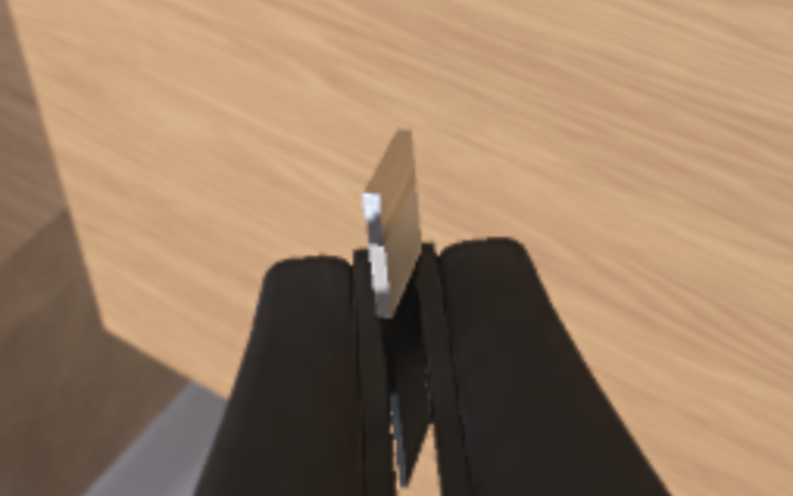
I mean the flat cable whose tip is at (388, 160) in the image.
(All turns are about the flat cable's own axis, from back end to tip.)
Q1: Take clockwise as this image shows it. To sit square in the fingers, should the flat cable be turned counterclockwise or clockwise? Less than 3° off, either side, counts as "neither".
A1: Counterclockwise
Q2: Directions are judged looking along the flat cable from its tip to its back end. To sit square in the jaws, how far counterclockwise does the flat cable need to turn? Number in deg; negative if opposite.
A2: 19
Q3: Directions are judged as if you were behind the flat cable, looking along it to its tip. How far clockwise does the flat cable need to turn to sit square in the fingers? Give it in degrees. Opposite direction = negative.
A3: 19
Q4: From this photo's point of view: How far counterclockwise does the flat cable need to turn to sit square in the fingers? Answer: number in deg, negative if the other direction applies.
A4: 19
